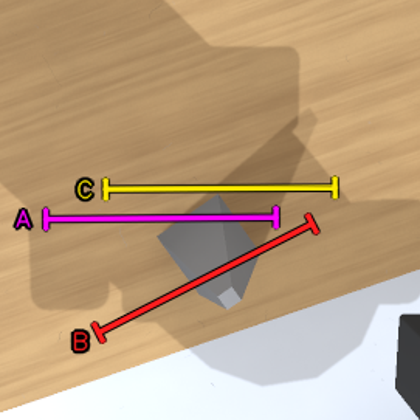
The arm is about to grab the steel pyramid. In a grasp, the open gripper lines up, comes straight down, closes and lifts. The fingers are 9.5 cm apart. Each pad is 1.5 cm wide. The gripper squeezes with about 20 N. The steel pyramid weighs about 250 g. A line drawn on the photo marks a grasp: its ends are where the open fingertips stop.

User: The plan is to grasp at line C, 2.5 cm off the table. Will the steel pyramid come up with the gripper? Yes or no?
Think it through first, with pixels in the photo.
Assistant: Open fingertips: (105, 189) and (335, 187)
Way in: clear.
Between the pads: nothing. They close 0.8 cm to the side of it.
Answer: No
